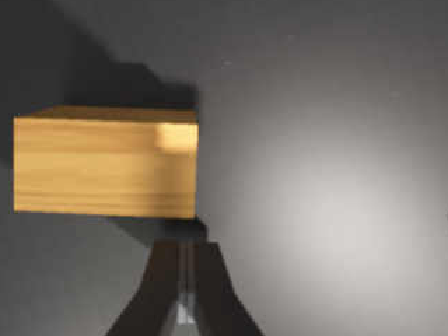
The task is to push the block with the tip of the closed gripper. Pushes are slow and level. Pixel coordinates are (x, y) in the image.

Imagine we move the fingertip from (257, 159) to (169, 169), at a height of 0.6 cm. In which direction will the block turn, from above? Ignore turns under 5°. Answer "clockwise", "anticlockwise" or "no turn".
clockwise
